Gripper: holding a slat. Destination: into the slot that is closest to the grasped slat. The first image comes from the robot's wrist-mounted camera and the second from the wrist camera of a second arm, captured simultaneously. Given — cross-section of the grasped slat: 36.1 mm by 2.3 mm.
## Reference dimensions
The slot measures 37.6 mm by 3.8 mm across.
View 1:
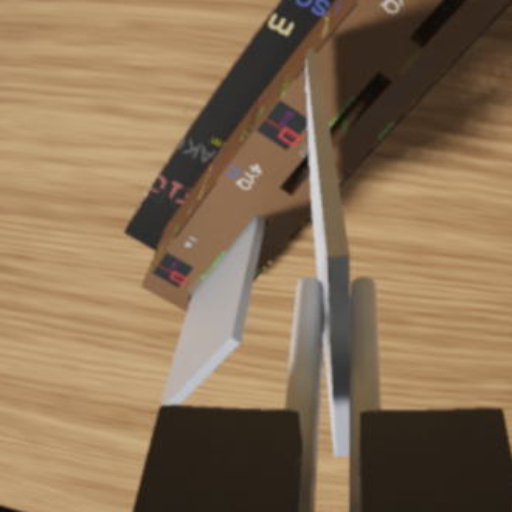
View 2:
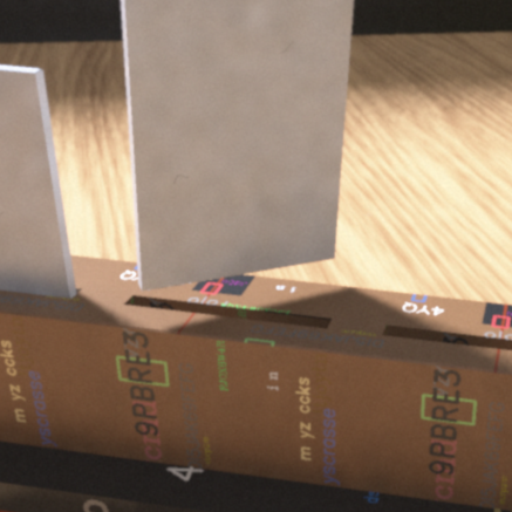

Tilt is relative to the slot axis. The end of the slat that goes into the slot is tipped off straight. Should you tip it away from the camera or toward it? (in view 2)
toward
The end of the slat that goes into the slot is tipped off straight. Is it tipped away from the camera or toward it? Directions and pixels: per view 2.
away
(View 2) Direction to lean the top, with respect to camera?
Away from the camera.
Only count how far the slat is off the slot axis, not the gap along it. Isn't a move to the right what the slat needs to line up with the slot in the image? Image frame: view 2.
No
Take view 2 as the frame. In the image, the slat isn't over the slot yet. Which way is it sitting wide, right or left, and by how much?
Right, 2.8 mm
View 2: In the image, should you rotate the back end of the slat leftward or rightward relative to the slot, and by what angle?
Leftward, 3°
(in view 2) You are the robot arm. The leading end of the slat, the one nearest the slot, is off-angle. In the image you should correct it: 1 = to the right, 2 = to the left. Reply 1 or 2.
1
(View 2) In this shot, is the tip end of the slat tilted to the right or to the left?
It's tilted to the left.
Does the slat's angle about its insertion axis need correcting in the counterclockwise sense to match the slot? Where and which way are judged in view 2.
No.
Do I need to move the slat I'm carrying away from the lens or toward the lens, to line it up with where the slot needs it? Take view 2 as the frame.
I need to move it toward the lens.
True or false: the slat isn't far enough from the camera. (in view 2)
False
